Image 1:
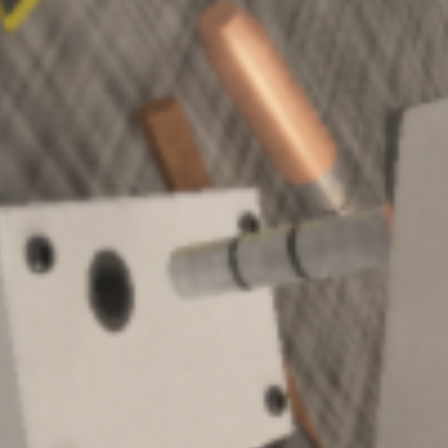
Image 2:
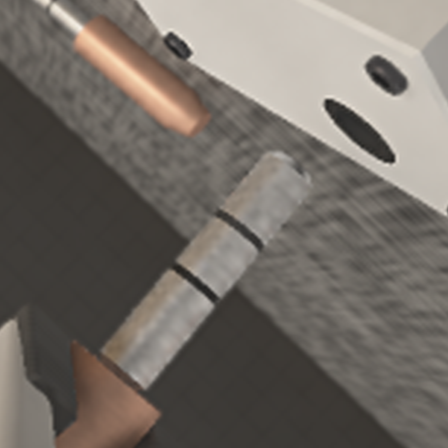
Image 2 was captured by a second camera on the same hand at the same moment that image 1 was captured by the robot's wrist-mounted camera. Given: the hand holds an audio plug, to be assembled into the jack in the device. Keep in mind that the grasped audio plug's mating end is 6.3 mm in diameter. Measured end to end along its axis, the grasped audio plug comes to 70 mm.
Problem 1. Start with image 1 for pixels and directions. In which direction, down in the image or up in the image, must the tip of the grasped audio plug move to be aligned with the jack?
Down
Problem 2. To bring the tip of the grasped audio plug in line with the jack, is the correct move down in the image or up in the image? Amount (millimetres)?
Down, 0.9 mm
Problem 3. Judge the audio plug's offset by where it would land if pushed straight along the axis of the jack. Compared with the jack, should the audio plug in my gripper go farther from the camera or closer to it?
It should go closer to the camera.
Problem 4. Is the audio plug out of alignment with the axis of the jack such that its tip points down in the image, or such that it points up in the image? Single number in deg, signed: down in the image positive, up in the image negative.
3
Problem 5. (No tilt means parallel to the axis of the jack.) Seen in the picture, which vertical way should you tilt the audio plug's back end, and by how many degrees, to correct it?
Down, 3°
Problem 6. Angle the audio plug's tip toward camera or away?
toward
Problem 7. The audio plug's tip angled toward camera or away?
away
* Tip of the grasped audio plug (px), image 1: [177, 275]
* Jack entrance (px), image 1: [110, 290]
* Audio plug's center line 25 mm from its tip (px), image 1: [370, 238]
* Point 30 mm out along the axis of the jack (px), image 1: [347, 263]
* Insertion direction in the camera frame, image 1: [-0.92, 0.21, 0.33]
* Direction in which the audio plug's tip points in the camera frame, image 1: [-0.89, 0.27, 0.36]
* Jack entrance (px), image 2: [359, 131]
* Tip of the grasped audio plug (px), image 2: [293, 165]
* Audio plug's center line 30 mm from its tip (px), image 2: [117, 376]
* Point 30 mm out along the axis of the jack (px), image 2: [165, 333]
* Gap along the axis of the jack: 6.8 mm
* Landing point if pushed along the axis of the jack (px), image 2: [336, 120]
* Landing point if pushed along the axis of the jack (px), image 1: [128, 280]
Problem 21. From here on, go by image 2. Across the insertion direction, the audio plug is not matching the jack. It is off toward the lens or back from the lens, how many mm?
Back from the lens, 3.2 mm.
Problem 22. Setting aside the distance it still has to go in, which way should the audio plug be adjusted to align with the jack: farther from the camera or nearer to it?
Nearer
